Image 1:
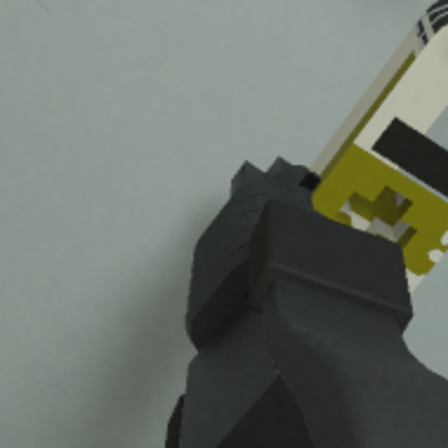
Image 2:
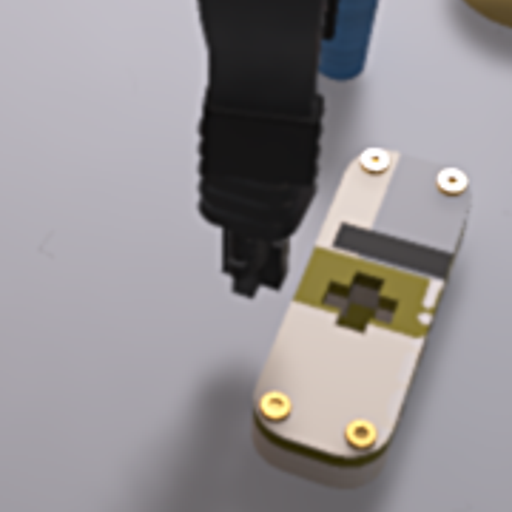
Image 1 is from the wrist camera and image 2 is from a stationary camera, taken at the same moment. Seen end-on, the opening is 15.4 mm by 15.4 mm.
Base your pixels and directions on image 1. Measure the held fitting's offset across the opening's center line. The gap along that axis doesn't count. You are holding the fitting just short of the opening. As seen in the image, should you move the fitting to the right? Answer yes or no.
Yes

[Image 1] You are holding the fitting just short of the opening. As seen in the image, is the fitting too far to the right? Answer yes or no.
No

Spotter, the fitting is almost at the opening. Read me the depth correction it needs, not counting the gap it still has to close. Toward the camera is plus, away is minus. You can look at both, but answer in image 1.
-11 mm

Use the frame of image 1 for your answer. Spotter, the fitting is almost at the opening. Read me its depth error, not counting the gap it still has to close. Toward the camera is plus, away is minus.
+11 mm

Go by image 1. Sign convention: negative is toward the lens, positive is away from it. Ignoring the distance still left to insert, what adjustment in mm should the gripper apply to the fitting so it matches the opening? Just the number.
11

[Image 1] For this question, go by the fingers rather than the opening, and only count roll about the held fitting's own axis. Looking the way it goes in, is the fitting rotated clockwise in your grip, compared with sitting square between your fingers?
Yes

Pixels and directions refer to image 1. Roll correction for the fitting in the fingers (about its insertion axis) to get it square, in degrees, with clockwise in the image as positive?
-14°

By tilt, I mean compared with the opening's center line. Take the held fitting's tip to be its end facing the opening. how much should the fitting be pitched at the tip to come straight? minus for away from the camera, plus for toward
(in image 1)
+2°
